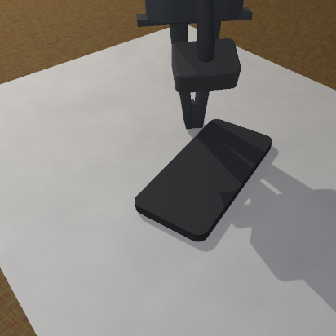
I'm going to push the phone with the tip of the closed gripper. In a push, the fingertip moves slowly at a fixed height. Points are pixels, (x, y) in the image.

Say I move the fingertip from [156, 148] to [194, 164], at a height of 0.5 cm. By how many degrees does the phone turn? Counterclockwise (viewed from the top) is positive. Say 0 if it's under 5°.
0
